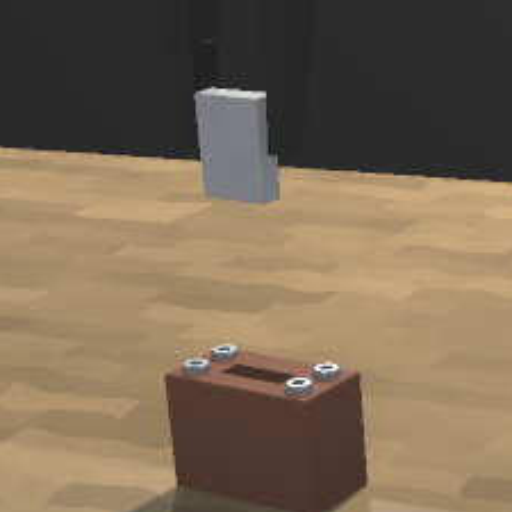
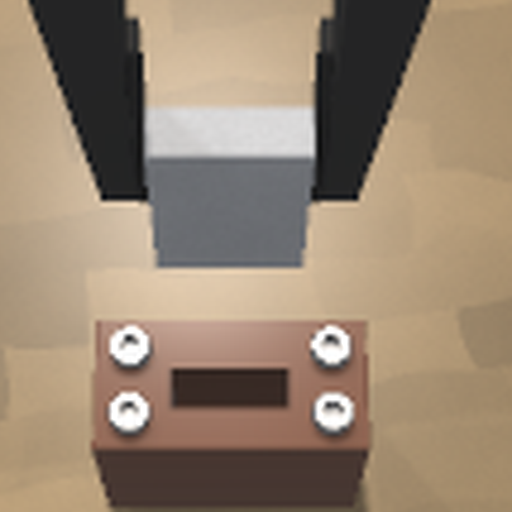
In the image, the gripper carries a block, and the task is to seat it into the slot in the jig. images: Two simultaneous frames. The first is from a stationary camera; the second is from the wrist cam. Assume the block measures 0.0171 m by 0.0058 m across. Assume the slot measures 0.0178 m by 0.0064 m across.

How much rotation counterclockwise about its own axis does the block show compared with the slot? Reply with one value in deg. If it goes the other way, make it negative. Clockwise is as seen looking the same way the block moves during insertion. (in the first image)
0

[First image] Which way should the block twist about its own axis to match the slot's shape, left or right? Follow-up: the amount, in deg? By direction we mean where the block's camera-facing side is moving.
0 deg
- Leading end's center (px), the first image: (242, 197)
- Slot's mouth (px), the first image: (258, 373)
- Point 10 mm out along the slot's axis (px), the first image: (254, 332)
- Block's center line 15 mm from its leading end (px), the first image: (236, 130)
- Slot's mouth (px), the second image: (230, 388)
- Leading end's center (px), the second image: (229, 247)
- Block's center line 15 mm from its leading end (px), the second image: (229, 177)
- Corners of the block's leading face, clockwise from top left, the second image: (157, 226), (301, 226), (302, 269), (156, 269)
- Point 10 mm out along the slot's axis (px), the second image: (230, 360)
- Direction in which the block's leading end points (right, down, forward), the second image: [0.00, 0.30, 0.95]
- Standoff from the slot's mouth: 42 mm
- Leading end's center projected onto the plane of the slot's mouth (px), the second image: (230, 388)
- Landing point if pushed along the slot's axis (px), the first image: (258, 373)
